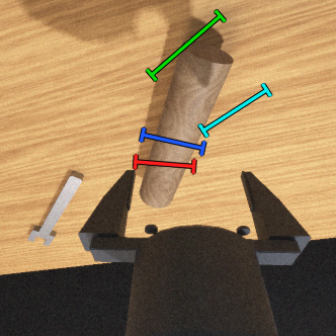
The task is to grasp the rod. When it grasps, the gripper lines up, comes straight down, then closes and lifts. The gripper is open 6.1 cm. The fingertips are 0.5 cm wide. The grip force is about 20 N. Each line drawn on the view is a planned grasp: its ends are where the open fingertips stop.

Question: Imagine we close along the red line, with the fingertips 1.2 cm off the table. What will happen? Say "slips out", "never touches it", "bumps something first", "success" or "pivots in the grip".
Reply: success
